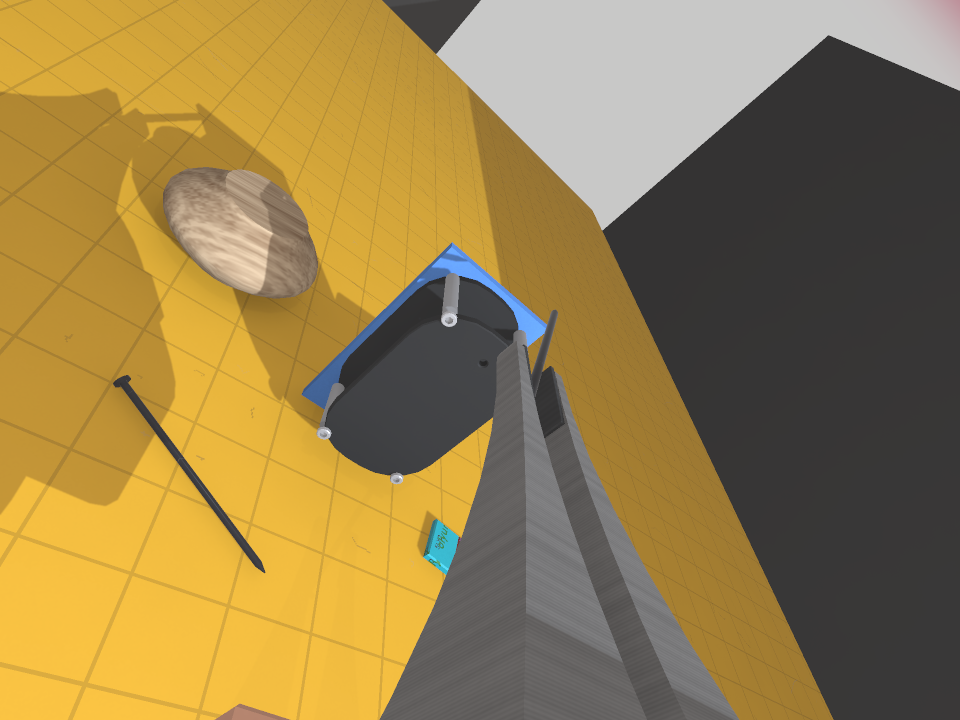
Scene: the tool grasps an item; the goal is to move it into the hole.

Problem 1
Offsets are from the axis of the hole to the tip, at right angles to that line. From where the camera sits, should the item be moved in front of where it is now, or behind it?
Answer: behind
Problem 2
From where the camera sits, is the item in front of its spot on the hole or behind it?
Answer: in front
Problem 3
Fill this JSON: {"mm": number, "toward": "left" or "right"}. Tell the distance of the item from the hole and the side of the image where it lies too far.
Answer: {"mm": 25.4, "toward": "right"}
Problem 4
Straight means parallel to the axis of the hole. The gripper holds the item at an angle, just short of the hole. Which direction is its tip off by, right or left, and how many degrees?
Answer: Right, 10 degrees
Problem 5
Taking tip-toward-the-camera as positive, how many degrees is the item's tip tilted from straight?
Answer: -13 degrees
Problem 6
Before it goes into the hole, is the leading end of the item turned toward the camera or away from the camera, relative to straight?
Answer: away
